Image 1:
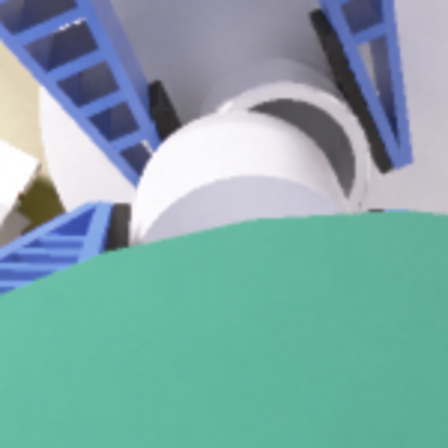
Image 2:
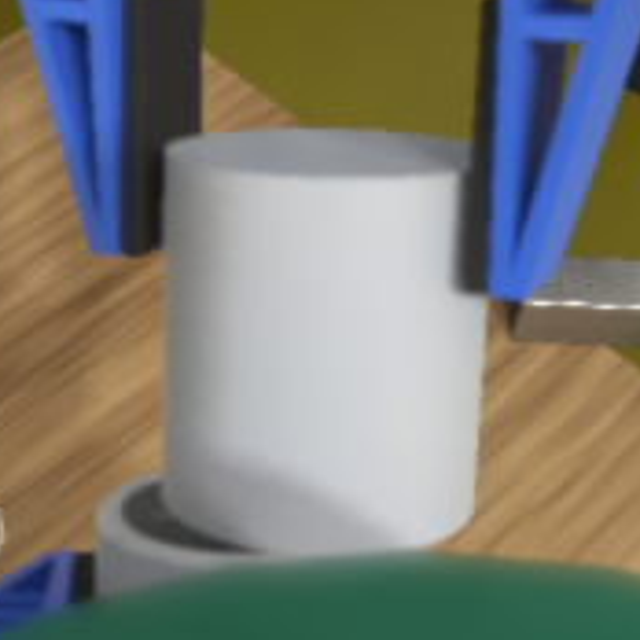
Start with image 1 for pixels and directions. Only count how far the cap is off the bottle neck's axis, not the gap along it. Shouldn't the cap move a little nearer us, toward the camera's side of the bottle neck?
Yes
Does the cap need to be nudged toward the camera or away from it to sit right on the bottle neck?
Toward it
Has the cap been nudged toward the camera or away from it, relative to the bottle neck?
Away from it
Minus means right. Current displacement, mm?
6.7 mm
